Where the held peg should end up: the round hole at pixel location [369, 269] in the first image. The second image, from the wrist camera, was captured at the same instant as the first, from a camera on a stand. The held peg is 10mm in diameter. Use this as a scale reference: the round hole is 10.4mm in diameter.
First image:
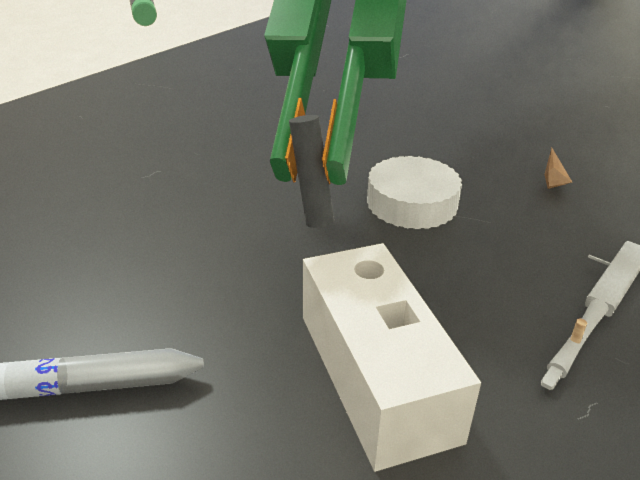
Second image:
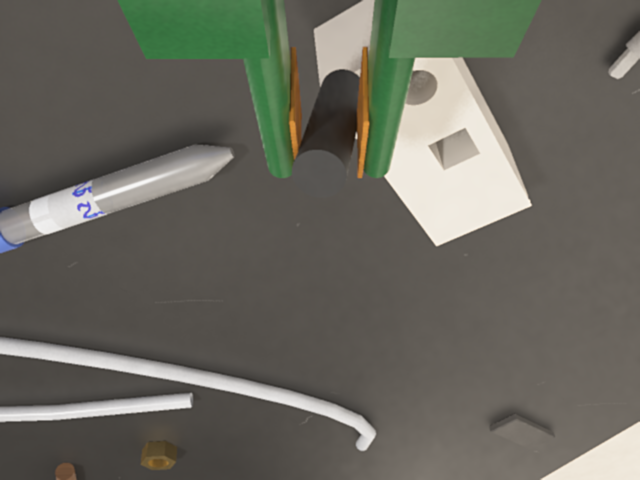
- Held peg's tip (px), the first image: (320, 222)
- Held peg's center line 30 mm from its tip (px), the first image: (307, 138)
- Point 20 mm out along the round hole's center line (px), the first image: (373, 221)
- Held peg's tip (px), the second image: (343, 90)
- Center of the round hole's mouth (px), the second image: (416, 88)
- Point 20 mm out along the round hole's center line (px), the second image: (430, 140)
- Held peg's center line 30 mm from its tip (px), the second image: (324, 155)
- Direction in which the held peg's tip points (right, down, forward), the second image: [0.15, -0.59, 0.80]
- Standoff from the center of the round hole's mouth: 11 mm
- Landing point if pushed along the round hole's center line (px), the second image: (338, 62)
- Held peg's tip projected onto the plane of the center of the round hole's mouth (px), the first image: (319, 247)

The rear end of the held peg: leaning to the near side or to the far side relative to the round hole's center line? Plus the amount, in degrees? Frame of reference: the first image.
Far side, 13 degrees

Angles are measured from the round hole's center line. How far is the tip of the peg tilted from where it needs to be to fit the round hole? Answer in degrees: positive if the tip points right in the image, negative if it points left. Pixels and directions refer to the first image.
+10°

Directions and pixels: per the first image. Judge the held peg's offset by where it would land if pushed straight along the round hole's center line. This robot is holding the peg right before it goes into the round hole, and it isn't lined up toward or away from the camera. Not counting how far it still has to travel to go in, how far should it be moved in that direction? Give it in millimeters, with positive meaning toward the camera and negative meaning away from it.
+11 mm

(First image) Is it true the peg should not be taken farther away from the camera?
Yes

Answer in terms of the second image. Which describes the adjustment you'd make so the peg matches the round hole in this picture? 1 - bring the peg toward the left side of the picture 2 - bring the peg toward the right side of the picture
2
